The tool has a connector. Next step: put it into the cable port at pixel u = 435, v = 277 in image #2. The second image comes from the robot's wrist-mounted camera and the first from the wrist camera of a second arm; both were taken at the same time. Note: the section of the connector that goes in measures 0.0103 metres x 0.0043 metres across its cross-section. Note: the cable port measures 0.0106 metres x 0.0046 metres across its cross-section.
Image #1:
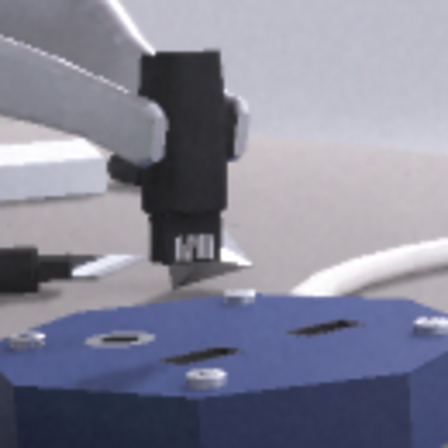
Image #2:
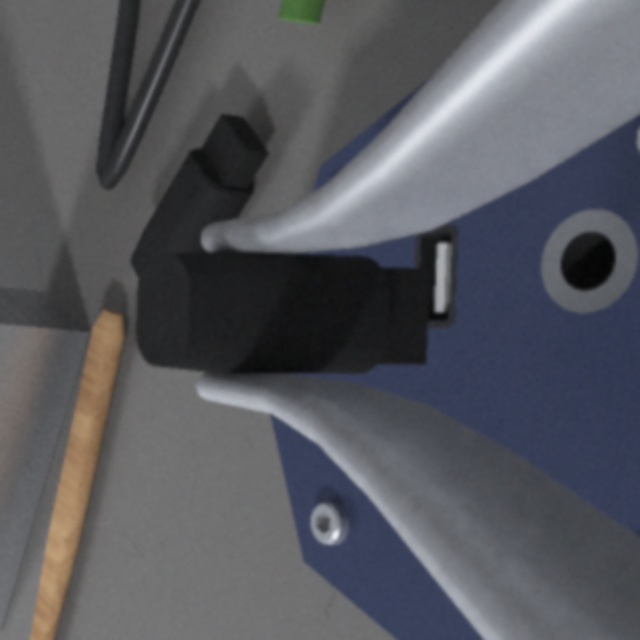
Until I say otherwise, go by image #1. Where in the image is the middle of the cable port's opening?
(201, 355)
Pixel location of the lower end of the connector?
(186, 261)
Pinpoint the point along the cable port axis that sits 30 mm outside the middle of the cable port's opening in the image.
(187, 148)
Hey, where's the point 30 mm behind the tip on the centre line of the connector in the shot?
(180, 59)
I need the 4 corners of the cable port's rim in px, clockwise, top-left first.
(162, 360), (219, 347), (240, 351), (182, 364)
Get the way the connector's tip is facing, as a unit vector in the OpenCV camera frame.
[0.04, 1.00, 0.07]
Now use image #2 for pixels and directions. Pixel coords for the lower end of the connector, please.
(414, 316)
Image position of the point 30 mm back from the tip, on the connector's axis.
(171, 310)
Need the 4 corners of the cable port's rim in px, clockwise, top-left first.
(421, 235), (452, 230), (449, 320), (418, 322)
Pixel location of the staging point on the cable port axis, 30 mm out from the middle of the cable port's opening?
(212, 252)
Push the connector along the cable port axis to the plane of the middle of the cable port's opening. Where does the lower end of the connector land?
(505, 325)
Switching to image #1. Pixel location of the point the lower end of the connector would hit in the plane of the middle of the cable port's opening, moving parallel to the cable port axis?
(191, 340)
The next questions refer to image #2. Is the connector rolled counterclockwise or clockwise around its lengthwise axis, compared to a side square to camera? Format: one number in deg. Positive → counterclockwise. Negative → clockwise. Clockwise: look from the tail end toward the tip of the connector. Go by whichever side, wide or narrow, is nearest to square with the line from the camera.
0
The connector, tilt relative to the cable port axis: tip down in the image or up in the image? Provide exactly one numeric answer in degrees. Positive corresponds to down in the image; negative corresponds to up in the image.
-4
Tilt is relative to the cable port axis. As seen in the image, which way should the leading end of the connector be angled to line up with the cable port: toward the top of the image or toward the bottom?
bottom
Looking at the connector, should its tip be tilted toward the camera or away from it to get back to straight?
toward
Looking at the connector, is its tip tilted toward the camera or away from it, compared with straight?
away
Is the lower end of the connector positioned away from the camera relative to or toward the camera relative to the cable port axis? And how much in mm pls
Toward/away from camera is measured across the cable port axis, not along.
Toward, 10.8 mm
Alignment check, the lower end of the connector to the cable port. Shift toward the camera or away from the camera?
Away
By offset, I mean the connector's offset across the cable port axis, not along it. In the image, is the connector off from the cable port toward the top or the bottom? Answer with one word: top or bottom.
bottom
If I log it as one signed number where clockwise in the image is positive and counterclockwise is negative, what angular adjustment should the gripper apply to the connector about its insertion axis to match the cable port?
-4°
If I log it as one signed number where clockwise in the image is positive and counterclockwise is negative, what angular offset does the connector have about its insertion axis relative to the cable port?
4°
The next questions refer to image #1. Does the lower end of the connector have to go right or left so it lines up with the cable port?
Right
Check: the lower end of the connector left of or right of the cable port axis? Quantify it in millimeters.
Left, 1.2 mm
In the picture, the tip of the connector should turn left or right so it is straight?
right
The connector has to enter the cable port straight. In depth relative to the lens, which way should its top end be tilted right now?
Toward the lens
